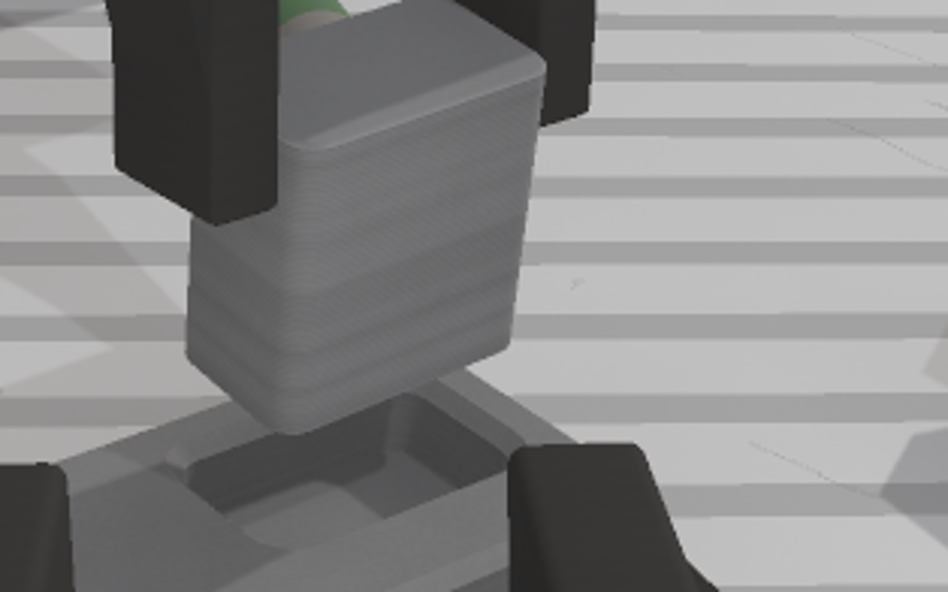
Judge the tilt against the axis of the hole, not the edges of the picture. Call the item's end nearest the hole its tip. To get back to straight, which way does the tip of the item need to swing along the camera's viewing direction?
Toward the camera

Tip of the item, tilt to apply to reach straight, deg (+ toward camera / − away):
5.4°

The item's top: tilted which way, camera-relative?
Toward the camera.

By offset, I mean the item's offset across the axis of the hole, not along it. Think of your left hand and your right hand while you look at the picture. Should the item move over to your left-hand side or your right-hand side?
It should move over to the right-hand side.
